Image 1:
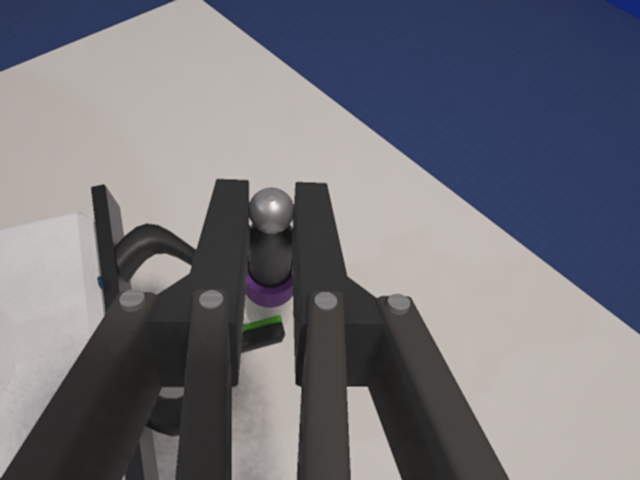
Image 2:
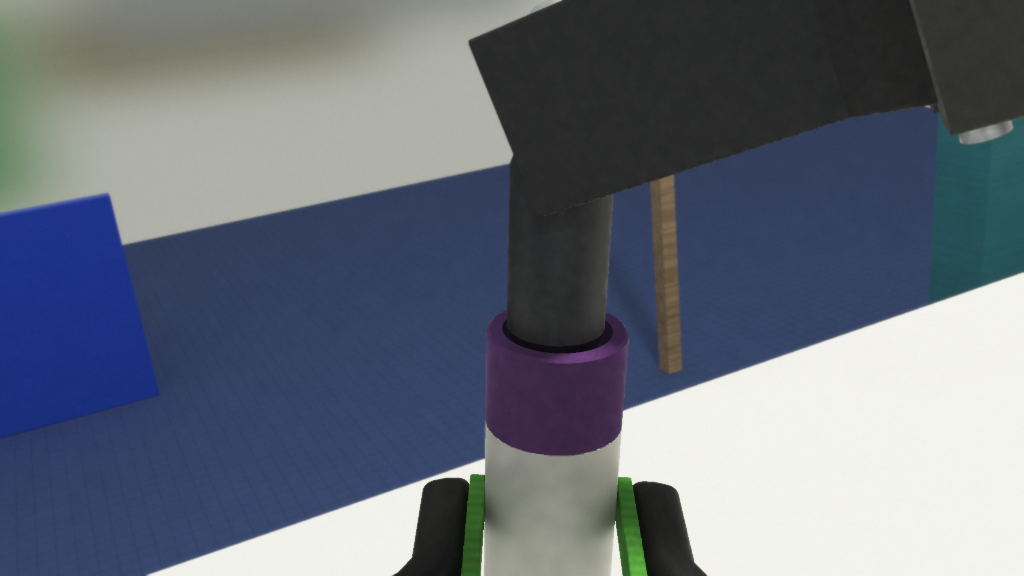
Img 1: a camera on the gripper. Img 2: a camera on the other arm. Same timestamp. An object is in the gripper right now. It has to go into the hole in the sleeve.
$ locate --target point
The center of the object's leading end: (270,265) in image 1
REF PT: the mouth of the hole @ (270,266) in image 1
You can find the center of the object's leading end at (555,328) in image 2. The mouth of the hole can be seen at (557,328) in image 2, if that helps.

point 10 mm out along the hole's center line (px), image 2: (560,264)
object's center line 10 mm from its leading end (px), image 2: (558,263)
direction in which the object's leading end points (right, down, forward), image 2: [-0.02, 0.92, 0.38]
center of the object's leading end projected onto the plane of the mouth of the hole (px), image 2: (555,329)
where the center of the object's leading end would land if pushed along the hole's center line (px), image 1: (270,265)
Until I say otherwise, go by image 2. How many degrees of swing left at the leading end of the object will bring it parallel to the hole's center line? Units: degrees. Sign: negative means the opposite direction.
0
